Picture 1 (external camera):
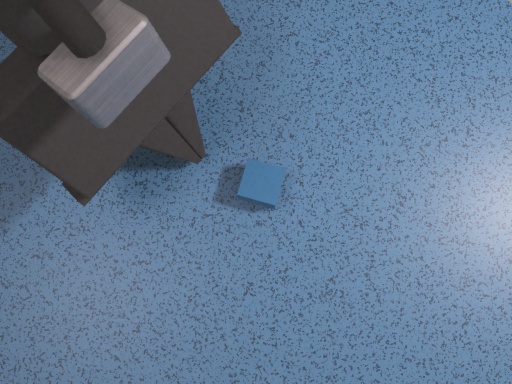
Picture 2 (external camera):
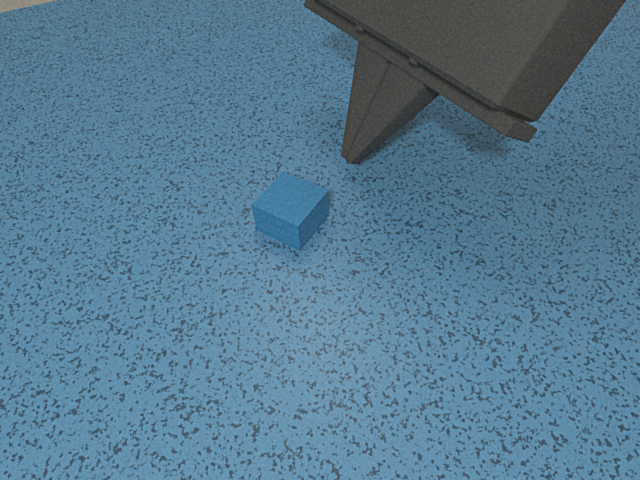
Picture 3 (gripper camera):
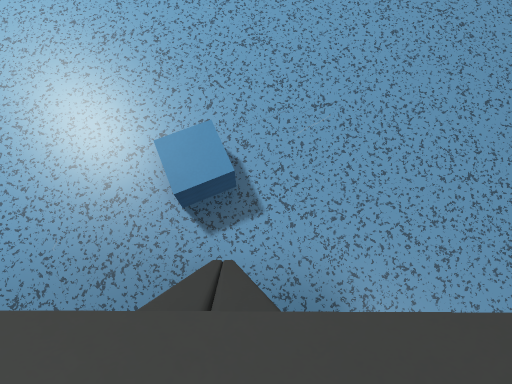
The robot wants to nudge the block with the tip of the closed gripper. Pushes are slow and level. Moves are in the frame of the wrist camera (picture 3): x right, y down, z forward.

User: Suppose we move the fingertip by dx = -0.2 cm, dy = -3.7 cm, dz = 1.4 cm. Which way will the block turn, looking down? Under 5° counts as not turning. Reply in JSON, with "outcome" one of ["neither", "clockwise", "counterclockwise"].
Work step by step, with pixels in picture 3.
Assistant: The push goes from [223, 267] to [222, 168].
In picture 3, it goes mostly up.
The center of mass is at [196, 164].
The push's line passes right of the center of mass.
Pushing up, right of the center of mass, turns it counterclockwise.
Answer: {"outcome": "counterclockwise"}

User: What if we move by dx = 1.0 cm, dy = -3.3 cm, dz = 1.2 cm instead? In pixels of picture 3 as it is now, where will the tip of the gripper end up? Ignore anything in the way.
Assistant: [251, 177]

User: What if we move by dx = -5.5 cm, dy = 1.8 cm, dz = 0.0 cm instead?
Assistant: [71, 317]
